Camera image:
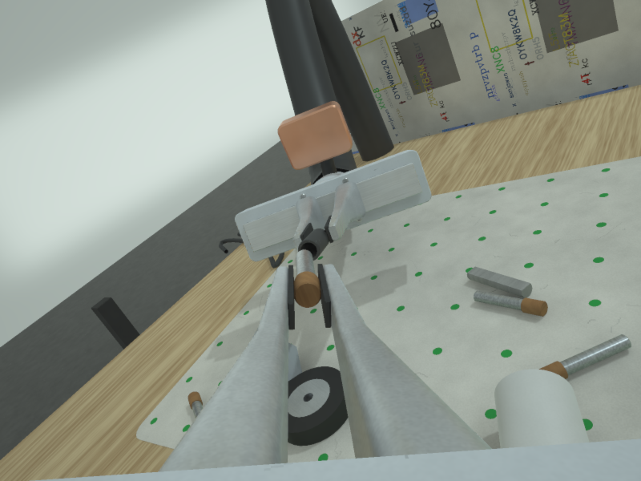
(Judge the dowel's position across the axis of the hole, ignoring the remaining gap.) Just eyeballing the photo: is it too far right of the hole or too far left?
It's too far right.
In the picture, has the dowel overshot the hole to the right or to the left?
It has overshot to the right.
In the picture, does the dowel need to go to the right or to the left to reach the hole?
It needs to go to the left.
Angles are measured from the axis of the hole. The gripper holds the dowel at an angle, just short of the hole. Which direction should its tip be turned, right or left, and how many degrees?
Right, 15 degrees
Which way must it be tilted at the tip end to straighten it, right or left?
right
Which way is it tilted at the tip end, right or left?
left
